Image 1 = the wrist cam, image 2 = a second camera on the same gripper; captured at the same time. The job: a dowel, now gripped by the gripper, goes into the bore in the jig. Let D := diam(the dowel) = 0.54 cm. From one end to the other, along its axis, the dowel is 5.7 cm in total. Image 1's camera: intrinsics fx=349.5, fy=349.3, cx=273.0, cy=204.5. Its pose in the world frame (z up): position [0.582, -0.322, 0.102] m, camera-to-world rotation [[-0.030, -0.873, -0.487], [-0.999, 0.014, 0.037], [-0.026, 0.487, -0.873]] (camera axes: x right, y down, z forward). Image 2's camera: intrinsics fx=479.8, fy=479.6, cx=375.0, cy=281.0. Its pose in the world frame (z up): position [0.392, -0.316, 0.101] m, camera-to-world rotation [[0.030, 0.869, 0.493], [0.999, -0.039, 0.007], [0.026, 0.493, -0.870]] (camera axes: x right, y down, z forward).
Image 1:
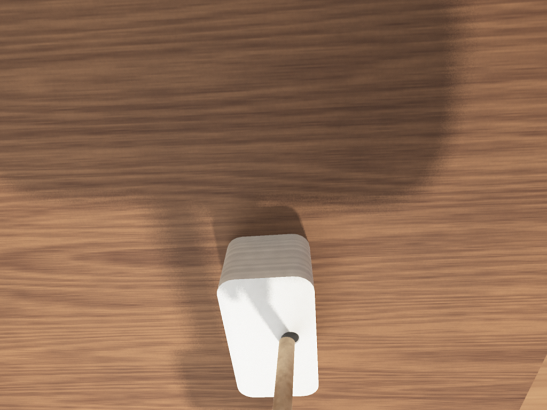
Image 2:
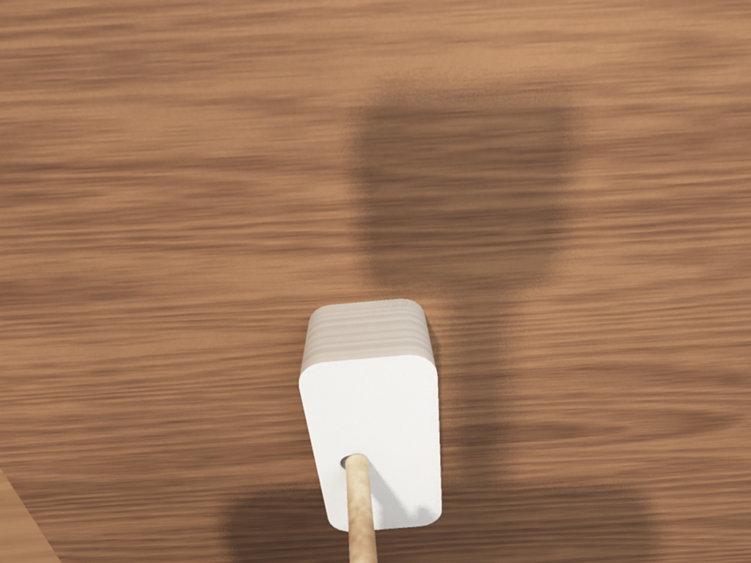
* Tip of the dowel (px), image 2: (356, 461)
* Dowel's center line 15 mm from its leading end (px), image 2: (360, 519)
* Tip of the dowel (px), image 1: (287, 341)
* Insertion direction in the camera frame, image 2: [-0.03, -0.49, 0.87]
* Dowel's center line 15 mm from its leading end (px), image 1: (284, 383)
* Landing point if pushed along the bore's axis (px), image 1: (287, 341)
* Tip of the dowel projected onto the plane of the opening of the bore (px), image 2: (356, 460)
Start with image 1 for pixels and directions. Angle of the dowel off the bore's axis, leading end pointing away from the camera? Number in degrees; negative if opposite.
+1
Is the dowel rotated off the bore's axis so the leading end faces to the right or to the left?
Right
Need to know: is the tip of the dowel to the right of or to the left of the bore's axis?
Left
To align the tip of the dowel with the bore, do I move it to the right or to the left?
Right
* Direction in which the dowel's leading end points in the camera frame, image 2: [-0.09, -0.50, 0.86]
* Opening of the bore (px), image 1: (290, 338)
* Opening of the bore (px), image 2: (352, 464)
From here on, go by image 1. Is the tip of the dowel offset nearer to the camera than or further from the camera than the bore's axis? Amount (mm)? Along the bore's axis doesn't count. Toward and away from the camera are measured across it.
1.3 mm further
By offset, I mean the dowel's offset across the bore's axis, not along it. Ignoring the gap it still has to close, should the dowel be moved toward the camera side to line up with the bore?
Yes
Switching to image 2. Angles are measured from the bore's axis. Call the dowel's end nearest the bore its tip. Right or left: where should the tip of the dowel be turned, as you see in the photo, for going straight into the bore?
right
